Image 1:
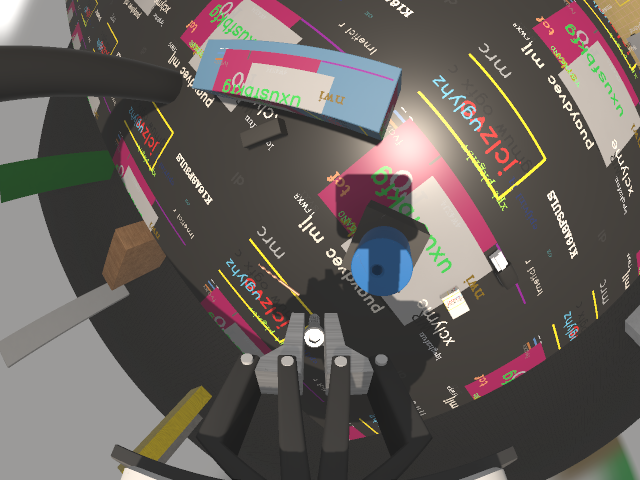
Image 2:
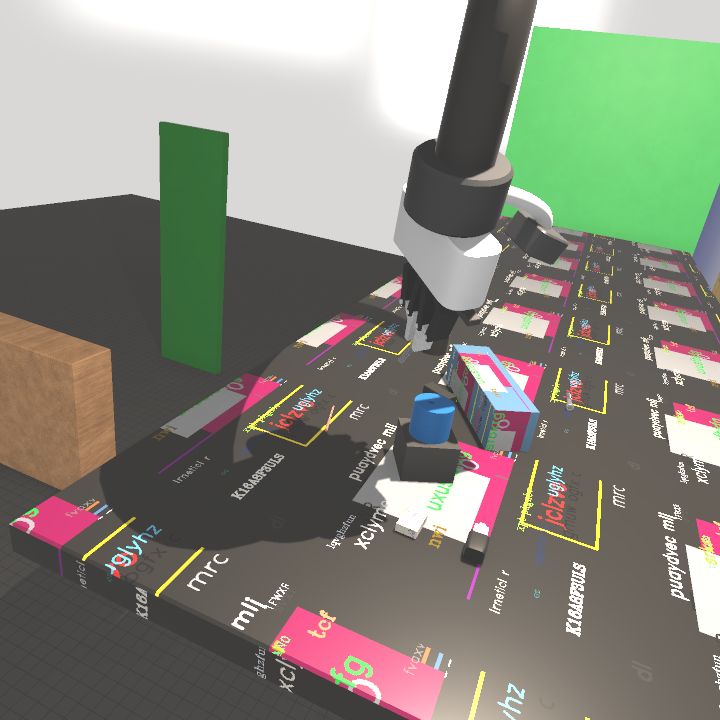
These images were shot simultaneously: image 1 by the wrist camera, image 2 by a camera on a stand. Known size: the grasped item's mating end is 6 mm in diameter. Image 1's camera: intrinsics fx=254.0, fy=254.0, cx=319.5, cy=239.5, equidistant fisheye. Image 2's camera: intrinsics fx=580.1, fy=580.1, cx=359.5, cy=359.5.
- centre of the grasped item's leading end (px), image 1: [314, 318]
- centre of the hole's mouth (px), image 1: [377, 271]
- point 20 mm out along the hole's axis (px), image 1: [374, 285]
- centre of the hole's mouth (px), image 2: [431, 401]
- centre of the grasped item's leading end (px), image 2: [400, 361]
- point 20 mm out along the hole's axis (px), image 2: [435, 382]
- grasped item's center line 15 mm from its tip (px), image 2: [410, 349]
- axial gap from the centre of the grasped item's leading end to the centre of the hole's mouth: 28.4 mm
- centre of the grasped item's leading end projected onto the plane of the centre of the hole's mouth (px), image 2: [395, 388]
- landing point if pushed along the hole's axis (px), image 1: [327, 295]

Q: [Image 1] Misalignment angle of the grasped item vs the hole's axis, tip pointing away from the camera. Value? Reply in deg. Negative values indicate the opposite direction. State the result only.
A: 27

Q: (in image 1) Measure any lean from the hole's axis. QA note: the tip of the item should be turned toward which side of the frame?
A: Right

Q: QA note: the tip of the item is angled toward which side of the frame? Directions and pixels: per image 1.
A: Left

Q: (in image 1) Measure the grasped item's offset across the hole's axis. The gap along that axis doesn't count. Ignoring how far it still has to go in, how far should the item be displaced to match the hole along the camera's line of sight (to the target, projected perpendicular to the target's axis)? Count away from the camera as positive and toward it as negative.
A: -29.6 mm

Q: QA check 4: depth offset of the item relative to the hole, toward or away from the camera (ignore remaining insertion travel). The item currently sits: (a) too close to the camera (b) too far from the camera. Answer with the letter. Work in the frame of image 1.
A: b

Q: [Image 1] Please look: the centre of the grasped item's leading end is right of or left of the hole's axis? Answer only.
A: left
